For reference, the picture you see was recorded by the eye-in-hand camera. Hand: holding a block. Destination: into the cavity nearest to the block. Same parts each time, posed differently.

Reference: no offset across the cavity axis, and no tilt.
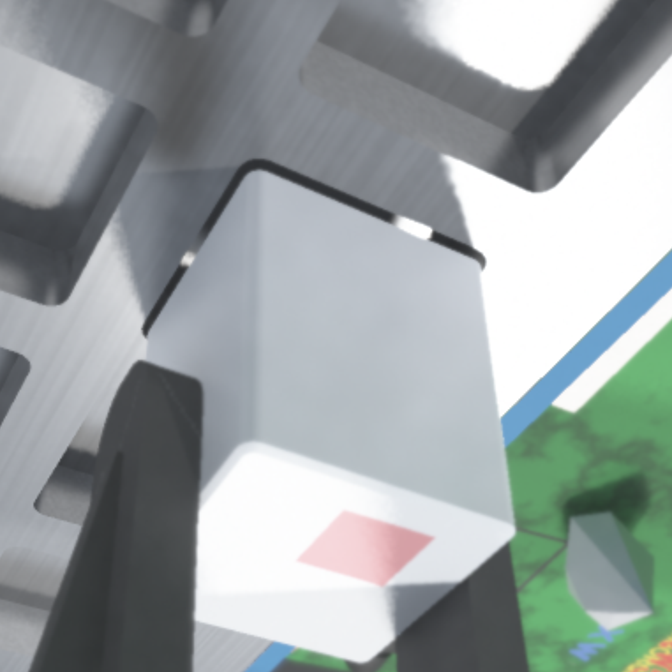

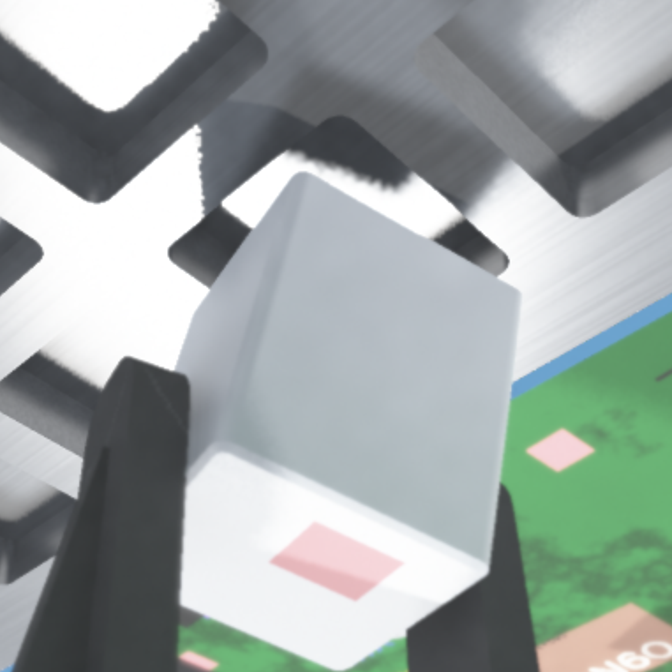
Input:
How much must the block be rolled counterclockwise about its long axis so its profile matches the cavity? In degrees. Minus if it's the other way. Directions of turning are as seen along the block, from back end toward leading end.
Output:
-16

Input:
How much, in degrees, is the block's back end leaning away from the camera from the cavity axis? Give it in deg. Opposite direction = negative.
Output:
1

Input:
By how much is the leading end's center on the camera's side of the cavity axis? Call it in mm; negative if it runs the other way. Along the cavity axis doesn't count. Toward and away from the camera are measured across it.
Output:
1

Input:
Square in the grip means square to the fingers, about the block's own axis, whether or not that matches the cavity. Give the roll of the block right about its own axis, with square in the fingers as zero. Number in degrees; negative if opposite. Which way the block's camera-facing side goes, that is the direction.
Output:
0

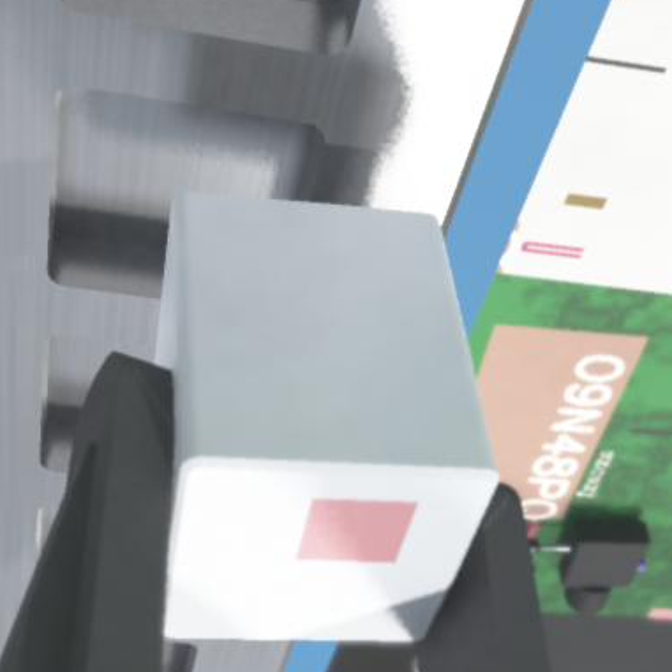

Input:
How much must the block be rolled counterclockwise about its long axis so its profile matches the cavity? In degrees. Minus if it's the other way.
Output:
-1

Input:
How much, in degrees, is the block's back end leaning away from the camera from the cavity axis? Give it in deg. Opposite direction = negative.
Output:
-2

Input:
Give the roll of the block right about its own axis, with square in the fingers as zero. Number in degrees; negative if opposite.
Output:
-18

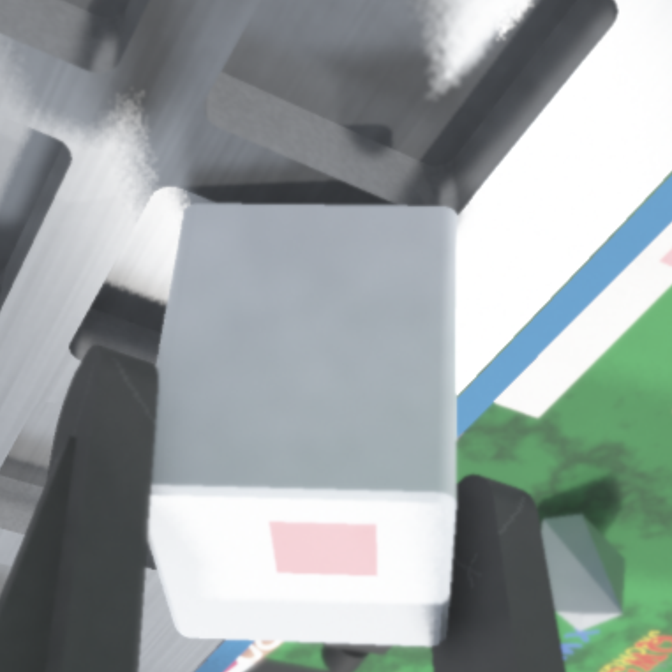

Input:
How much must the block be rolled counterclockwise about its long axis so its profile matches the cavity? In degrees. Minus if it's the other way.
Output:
-31

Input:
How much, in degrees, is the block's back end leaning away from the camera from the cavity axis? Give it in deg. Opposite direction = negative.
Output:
3

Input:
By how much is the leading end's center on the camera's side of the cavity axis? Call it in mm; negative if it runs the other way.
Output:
5

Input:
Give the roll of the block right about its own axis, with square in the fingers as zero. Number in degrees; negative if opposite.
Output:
-32

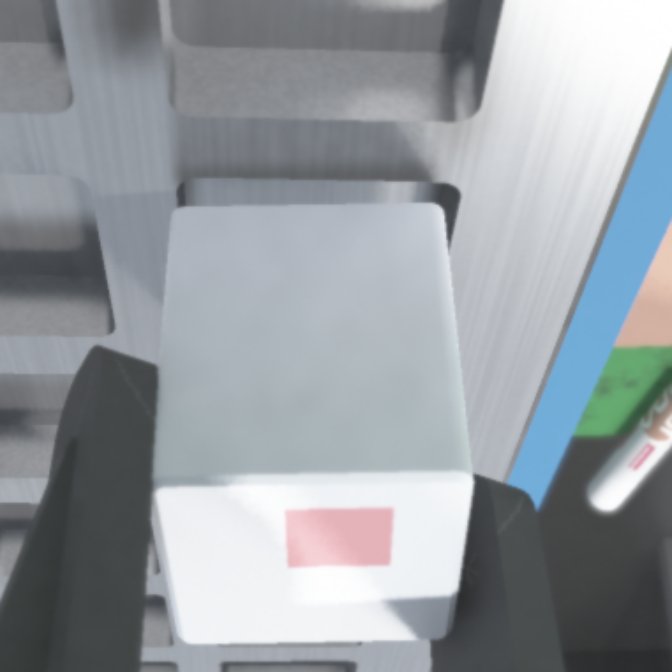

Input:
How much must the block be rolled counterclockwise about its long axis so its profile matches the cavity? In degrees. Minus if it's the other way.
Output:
-3

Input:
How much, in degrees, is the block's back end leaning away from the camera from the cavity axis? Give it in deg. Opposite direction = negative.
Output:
-11

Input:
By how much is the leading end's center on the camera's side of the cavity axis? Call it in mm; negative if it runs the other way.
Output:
0

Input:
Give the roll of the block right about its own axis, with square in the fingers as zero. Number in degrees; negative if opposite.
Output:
-29

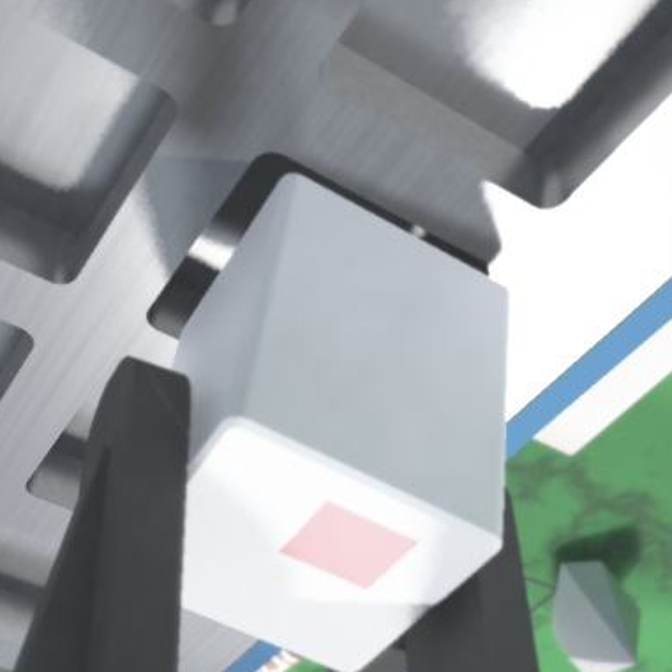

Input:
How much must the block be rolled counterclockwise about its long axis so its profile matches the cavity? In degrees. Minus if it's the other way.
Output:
-3

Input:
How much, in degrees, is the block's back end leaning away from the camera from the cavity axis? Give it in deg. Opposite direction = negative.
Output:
-2

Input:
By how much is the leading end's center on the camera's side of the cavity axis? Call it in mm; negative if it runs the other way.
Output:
0

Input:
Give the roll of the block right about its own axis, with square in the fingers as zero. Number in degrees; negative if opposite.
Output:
0

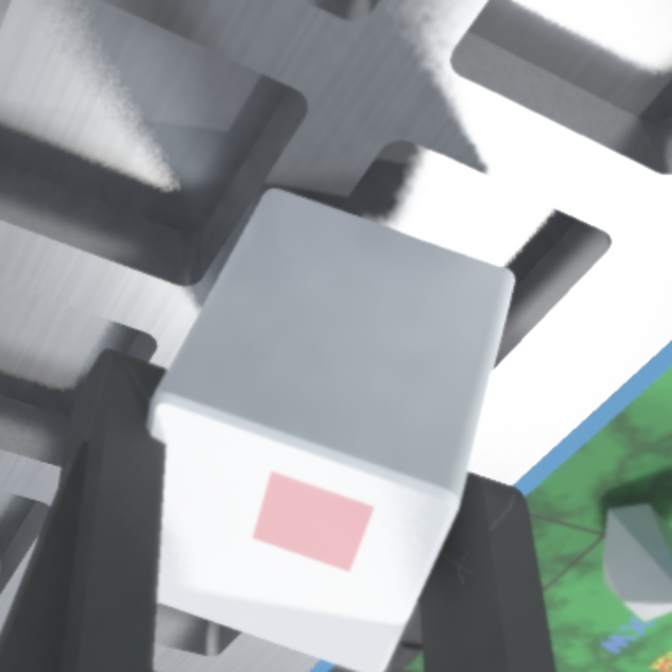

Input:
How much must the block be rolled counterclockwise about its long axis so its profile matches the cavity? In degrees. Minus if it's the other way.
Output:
-17

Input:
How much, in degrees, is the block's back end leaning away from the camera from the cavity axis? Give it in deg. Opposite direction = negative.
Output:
-11

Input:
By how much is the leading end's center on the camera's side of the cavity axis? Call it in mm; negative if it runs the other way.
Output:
-1

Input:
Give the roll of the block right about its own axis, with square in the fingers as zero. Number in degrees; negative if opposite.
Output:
-17
